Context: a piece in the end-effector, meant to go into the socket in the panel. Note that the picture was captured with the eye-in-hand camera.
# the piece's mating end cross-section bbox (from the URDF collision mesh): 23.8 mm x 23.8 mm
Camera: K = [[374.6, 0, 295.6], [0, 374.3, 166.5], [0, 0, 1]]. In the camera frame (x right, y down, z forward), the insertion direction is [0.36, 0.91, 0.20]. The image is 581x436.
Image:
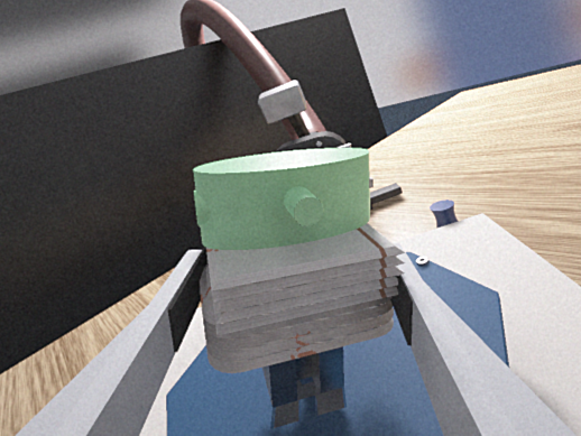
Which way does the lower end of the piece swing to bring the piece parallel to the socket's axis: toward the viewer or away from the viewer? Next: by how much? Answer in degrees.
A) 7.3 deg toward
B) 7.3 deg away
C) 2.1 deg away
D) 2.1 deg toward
A
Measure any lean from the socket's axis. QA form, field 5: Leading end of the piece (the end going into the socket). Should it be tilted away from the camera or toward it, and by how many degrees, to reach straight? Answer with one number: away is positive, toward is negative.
-7.3°
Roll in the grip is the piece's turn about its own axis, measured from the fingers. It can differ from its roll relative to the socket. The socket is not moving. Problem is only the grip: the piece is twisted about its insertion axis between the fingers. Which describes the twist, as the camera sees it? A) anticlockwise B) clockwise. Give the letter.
A
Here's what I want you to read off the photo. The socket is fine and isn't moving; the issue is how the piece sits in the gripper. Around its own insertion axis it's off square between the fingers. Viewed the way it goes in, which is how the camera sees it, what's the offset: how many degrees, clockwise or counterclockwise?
17.3 degrees counterclockwise
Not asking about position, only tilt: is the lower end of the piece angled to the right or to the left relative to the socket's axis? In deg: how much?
16.6 deg left
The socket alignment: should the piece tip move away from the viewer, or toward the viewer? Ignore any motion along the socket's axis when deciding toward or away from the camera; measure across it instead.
Away
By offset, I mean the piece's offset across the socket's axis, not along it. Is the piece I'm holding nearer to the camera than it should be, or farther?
It's nearer than it should be.
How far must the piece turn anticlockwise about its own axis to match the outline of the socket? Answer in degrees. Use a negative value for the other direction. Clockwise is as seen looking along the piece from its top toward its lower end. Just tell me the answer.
-17.3
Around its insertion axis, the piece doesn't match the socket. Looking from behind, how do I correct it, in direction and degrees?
Clockwise by 17.3°
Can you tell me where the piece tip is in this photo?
(298, 371)
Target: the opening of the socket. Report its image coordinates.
(305, 384)
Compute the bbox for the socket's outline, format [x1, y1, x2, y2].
[269, 349, 342, 426]
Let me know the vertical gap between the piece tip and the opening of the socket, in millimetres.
7.9
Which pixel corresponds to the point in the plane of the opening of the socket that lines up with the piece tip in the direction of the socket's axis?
(306, 389)
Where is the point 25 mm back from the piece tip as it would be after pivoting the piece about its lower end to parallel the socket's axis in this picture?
(271, 310)
